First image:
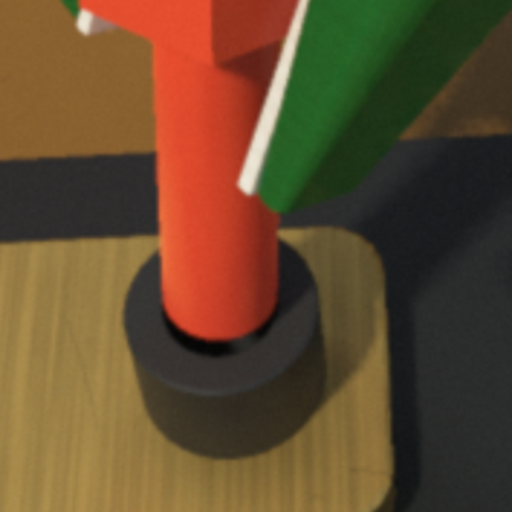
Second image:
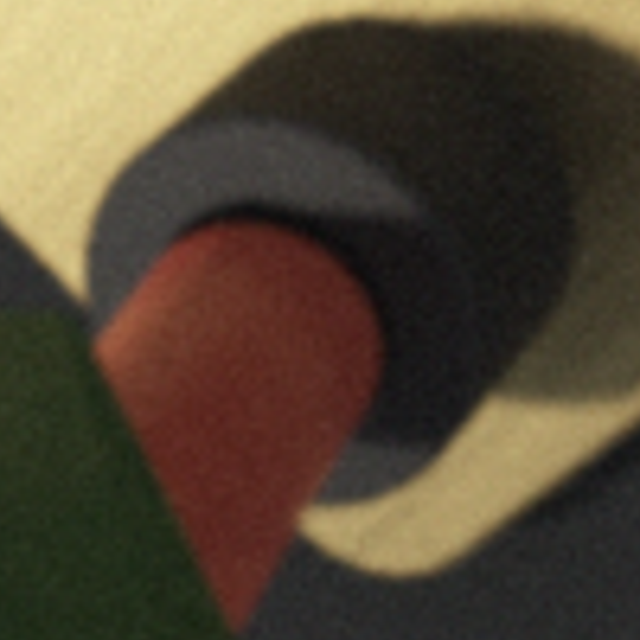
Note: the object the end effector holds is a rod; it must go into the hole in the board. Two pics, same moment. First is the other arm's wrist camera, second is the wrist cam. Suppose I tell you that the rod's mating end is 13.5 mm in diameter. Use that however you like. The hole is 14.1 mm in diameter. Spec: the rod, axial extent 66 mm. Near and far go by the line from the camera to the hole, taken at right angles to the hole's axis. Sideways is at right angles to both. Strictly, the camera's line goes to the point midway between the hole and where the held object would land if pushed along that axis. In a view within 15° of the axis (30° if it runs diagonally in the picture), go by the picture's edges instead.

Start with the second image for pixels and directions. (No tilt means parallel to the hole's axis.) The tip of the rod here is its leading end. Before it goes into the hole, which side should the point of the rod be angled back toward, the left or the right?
It should be angled back toward the right.
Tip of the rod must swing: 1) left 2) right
2
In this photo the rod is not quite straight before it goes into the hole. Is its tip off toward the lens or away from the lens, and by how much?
Away from the lens, 4°
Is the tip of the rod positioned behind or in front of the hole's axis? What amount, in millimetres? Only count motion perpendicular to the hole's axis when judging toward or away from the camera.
0 mm
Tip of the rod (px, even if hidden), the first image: [219, 301]
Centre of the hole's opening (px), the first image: [220, 304]
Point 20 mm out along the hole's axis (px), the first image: [202, 206]
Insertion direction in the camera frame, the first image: [0.06, 0.70, 0.72]
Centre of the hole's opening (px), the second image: [272, 321]
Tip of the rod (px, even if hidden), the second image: [266, 327]
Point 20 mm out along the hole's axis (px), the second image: [105, 494]
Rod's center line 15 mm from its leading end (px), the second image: [179, 461]
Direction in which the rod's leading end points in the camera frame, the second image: [0.33, -0.53, 0.78]
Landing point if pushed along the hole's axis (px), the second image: [272, 321]
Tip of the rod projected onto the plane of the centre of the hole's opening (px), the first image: [220, 304]
